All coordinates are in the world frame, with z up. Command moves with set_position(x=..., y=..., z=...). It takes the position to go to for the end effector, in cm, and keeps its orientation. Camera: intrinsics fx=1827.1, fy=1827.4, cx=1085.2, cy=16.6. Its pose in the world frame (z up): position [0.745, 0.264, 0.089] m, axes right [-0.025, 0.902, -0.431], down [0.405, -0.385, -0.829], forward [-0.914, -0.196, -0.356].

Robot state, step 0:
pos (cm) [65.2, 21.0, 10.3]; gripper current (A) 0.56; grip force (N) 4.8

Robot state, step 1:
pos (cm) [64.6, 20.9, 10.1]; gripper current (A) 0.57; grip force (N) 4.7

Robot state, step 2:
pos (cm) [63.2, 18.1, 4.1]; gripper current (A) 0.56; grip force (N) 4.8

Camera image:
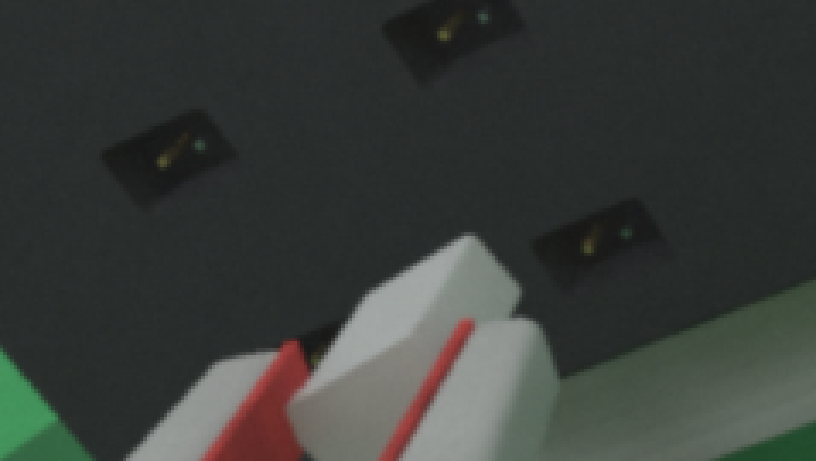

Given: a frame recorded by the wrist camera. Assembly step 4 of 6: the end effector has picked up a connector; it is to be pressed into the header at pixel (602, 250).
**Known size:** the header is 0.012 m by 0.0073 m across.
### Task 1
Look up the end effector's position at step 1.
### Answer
[64.6, 20.9, 10.1]
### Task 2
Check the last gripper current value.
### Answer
0.56 A
